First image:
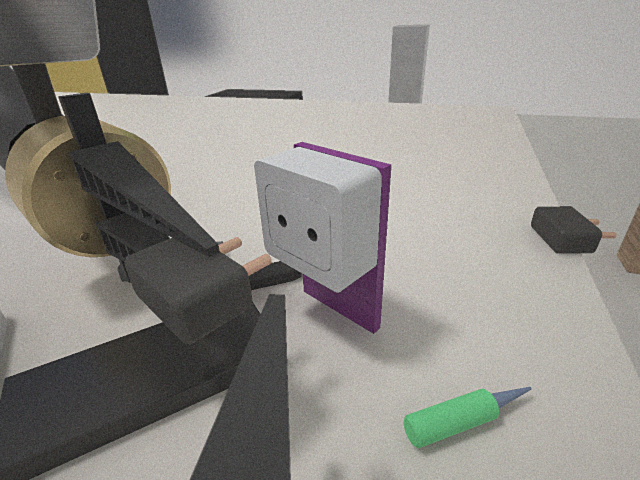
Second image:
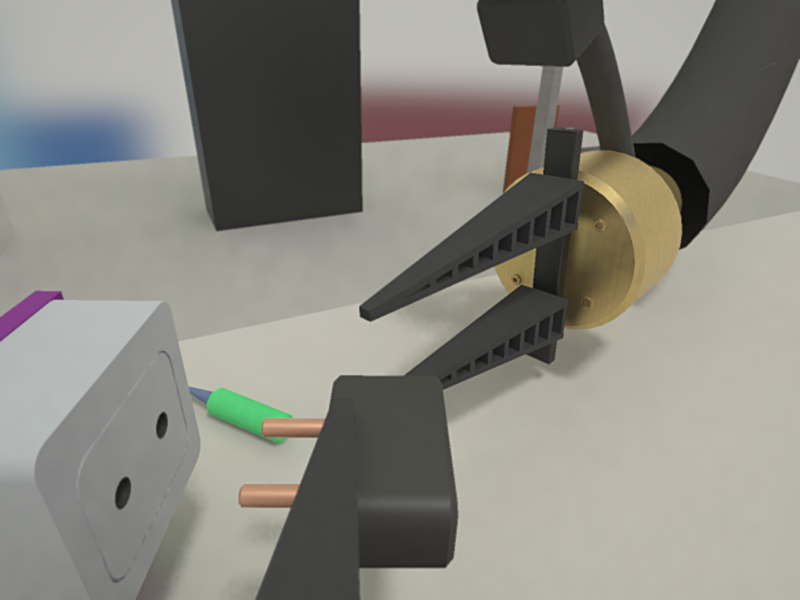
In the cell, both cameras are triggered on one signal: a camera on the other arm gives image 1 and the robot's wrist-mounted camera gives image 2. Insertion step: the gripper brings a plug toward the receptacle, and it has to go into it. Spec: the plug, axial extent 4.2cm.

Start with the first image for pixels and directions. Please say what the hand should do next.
It's lined up and straight, so guide it straight in.
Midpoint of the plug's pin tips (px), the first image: [253, 249]
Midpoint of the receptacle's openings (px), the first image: [296, 227]
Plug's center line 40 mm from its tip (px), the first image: [156, 297]
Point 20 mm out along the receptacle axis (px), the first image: [260, 246]
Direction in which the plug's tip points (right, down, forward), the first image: [0.70, -0.39, 0.60]
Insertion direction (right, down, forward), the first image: [0.69, -0.39, 0.61]
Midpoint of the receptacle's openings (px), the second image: [144, 456]
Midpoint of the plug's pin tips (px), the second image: [252, 459]
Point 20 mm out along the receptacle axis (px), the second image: [238, 456]
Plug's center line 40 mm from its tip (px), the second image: [439, 460]
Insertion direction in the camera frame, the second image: [-1.00, -0.01, -0.03]
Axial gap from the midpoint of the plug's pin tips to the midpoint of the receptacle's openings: 23.1 mm
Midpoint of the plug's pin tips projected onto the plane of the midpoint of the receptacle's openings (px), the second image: [143, 458]
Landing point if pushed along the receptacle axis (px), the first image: [296, 227]
